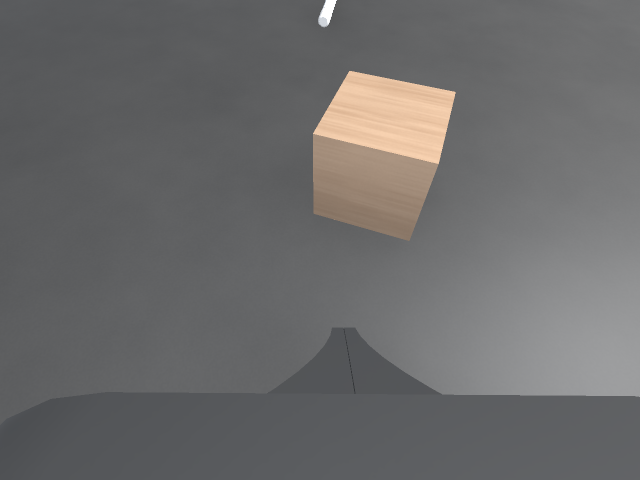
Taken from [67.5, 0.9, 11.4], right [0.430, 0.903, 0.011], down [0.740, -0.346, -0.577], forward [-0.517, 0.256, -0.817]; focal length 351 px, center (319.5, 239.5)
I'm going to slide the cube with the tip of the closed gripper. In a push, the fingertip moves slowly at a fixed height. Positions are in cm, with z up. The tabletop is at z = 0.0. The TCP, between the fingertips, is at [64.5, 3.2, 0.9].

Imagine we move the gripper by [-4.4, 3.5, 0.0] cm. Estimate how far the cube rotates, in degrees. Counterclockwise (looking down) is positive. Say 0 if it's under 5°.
0

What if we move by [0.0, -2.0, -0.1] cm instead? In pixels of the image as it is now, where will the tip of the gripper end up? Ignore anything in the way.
[282, 369]

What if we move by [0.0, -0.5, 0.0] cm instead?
[328, 346]

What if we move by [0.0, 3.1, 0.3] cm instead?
[429, 296]

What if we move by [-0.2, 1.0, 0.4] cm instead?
[369, 318]

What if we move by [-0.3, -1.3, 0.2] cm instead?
[300, 345]

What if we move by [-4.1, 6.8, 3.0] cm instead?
[467, 121]
